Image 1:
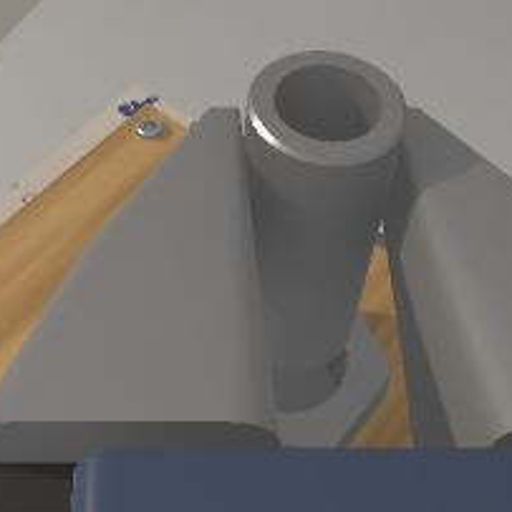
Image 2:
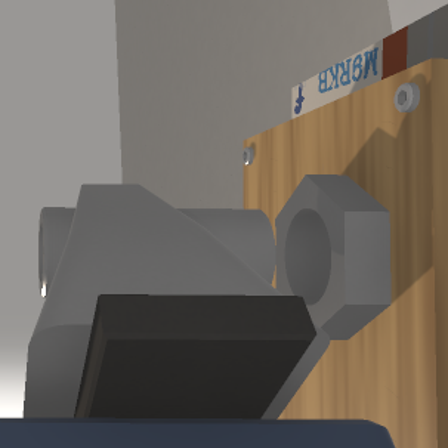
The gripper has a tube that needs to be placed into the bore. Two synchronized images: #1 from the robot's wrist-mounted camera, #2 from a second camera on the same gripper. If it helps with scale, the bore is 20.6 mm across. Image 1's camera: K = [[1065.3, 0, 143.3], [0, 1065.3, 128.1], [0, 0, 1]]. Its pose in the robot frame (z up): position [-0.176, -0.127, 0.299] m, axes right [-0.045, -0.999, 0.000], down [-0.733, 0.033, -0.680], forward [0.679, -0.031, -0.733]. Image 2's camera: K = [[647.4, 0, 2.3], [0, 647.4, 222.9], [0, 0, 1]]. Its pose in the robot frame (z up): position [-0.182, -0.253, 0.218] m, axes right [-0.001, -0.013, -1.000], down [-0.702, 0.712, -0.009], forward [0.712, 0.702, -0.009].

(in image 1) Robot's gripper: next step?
It's lined up and straight, so push it straight in.
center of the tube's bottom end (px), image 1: (289, 313)
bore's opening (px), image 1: (281, 353)
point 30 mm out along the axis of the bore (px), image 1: (301, 238)
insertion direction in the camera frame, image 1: [0.00, 0.68, 0.73]
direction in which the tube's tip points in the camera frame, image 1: [0.00, 0.68, 0.73]
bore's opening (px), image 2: (306, 256)
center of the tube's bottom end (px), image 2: (256, 253)
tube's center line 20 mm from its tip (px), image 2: (162, 253)
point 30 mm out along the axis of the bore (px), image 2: (165, 255)
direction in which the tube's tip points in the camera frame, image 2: [1.00, 0.01, 0.01]
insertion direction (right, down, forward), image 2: [1.00, 0.01, 0.01]
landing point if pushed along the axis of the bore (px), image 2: (306, 254)
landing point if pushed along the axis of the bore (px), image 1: (282, 350)
